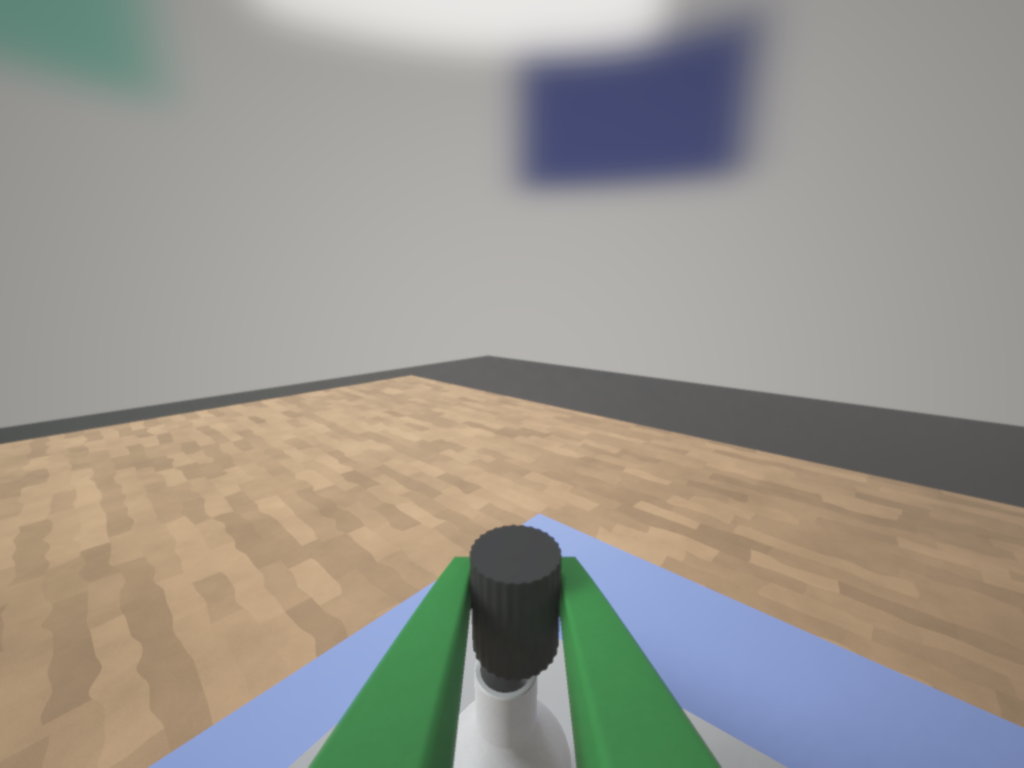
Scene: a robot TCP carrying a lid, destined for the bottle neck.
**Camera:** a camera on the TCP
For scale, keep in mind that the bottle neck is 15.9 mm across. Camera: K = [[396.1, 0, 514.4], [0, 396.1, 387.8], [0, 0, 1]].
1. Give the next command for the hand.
Move the lid 2.4 mm left. Then guide it straight on.
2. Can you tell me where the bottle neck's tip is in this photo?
(506, 667)
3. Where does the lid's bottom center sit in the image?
(515, 639)
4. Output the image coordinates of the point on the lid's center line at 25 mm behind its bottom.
(515, 552)
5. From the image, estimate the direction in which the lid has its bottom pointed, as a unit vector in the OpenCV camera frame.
[0.00, 0.97, 0.24]
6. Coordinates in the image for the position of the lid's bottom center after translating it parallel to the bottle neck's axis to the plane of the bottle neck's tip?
(515, 666)
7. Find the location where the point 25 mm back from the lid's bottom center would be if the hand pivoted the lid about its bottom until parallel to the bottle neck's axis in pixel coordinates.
(515, 550)
